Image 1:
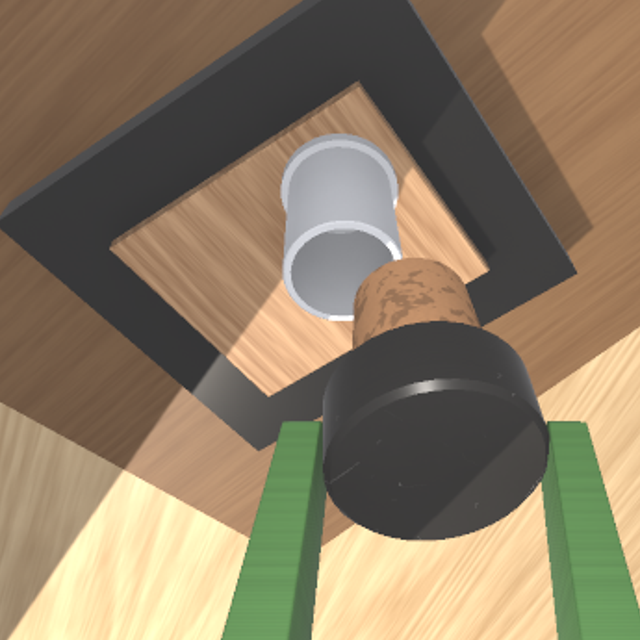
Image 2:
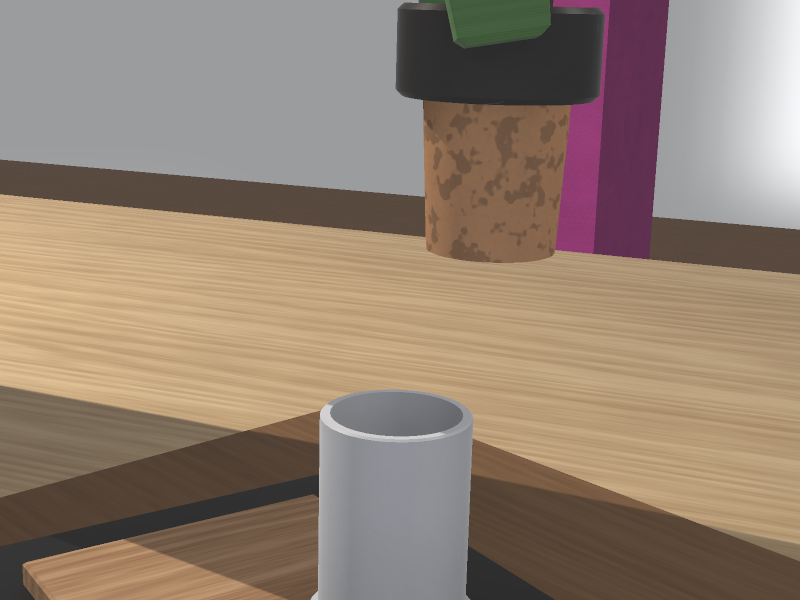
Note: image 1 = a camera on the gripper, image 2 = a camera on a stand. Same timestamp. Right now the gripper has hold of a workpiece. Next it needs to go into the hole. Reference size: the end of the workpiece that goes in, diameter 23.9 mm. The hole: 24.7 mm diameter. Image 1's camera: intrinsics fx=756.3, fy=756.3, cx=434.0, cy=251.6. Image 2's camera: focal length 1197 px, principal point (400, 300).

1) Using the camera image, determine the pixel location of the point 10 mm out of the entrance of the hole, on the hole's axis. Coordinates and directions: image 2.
(398, 361)

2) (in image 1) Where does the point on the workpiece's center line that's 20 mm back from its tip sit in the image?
(423, 377)

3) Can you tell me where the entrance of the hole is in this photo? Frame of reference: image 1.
(344, 273)

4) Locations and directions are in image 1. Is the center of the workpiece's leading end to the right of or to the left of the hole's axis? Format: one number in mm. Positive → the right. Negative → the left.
13.2

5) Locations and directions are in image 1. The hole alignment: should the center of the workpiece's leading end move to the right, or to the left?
left

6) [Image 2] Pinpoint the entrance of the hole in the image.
(396, 412)

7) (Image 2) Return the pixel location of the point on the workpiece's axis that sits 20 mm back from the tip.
(495, 130)

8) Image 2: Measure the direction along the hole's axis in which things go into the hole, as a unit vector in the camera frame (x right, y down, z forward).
[-0.03, 0.97, 0.24]

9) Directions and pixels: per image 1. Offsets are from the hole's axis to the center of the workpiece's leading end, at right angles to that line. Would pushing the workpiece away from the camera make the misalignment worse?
No

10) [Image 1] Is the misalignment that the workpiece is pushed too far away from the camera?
No

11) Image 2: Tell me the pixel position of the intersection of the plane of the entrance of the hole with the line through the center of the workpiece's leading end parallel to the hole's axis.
(481, 437)

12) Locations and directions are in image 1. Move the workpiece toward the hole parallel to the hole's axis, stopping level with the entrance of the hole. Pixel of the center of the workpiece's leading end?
(396, 217)

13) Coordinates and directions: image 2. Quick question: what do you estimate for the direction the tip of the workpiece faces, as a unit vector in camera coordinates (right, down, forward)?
[-0.03, 0.97, 0.24]

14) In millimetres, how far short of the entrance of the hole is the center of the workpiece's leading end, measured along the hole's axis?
33.8 mm

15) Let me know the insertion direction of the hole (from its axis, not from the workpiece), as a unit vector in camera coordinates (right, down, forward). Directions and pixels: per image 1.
[-0.13, -0.53, 0.84]

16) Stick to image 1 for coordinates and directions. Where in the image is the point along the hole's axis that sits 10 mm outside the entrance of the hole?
(345, 298)

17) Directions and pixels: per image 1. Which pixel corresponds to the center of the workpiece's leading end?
(411, 306)

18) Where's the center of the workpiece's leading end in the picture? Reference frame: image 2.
(490, 249)
